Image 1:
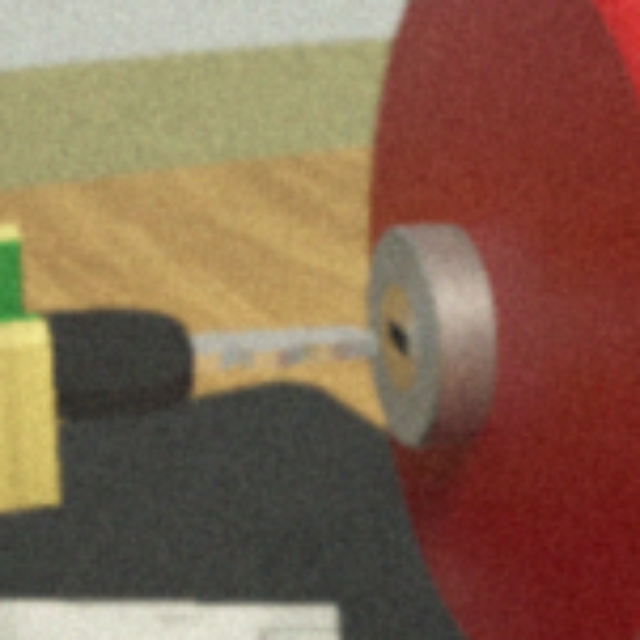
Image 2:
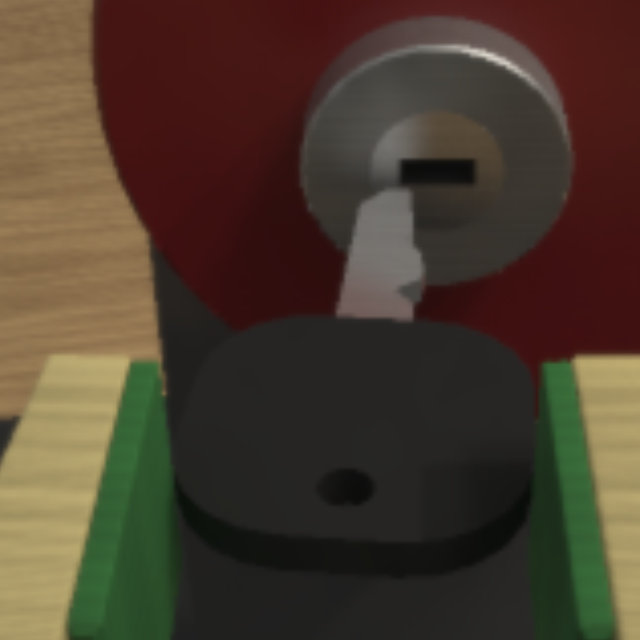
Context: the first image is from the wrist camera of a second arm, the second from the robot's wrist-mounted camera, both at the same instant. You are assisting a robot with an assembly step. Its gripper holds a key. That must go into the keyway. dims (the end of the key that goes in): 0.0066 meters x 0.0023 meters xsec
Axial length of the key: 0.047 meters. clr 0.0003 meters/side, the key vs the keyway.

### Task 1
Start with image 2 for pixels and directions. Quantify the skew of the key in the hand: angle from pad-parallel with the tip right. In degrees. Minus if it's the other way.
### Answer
5

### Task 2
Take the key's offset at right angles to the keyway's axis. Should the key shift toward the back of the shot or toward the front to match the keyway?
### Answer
Toward the front

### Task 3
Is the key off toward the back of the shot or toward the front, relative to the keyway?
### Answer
Toward the back

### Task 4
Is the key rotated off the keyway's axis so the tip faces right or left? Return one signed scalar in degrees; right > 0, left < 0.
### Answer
5

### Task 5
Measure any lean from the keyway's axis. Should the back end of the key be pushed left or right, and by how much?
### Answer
Right, 5°
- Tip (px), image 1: (374, 344)
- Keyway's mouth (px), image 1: (398, 338)
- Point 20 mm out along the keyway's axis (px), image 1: (230, 352)
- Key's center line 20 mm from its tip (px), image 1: (206, 353)
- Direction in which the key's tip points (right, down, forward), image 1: [0.99, -0.06, 0.12]
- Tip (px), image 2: (399, 200)
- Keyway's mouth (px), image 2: (437, 172)
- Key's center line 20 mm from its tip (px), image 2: (378, 323)
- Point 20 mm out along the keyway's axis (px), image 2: (443, 290)
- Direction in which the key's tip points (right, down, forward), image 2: [0.08, -0.45, 0.89]
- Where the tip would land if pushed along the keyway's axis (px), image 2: (399, 190)
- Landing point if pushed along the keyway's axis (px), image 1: (388, 343)

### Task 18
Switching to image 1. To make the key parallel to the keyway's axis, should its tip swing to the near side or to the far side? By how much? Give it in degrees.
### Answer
Far side, 5°

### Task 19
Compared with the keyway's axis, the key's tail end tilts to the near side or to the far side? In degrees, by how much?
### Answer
Far side, 5°
